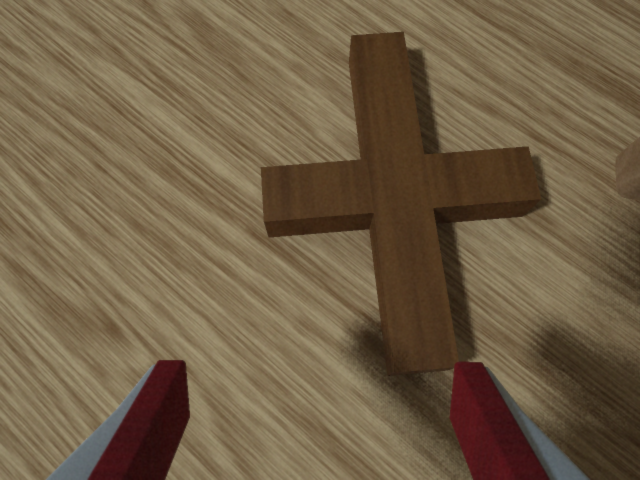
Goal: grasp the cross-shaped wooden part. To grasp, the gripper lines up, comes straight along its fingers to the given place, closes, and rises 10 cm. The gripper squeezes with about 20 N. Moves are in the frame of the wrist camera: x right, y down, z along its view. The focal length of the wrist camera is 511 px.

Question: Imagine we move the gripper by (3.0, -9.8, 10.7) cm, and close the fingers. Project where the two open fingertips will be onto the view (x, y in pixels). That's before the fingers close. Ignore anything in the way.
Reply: (317, 101) and (457, 102)

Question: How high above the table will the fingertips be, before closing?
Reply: 1.4 cm

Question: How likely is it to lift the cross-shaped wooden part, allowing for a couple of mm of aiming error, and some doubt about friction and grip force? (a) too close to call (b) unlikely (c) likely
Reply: c

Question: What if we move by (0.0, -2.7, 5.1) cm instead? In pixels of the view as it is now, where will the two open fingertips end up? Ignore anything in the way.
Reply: (227, 265) and (412, 266)

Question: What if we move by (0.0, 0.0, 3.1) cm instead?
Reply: (214, 359) and (425, 360)

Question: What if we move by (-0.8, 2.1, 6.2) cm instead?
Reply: (209, 398) and (384, 399)

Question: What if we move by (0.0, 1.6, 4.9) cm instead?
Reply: (226, 395) and (413, 396)

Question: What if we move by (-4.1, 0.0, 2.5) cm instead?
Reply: (68, 363) and (286, 365)

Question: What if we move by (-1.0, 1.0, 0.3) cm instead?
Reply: (151, 426) and (408, 428)

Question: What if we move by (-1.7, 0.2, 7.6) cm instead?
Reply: (196, 336) and (357, 337)
